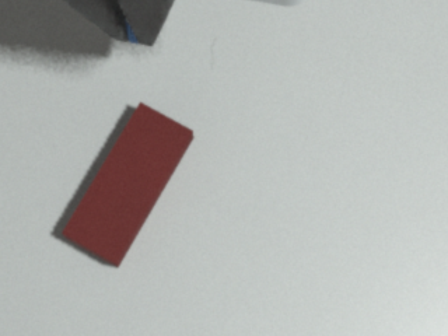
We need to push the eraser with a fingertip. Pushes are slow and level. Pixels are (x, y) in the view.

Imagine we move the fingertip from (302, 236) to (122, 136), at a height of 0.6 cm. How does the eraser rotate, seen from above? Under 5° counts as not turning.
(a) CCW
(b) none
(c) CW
a

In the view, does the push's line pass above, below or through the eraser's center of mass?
Above it
